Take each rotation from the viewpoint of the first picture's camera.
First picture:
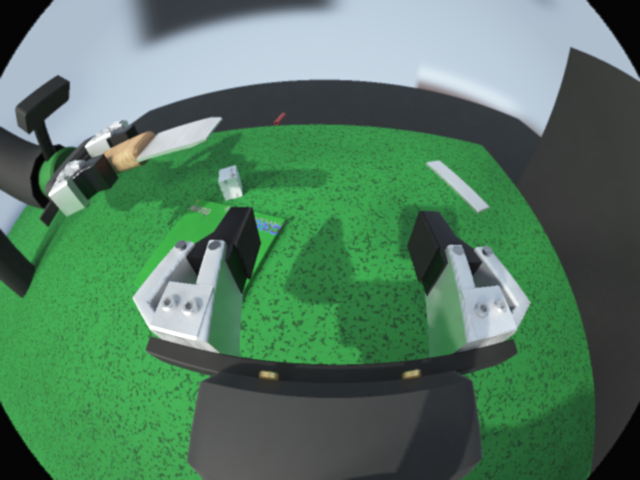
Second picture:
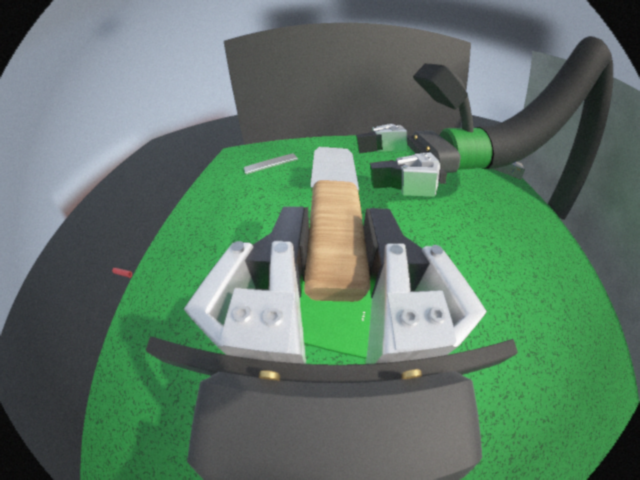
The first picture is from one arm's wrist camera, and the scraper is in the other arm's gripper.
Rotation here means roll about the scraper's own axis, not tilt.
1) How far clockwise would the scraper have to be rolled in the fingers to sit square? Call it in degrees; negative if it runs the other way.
3
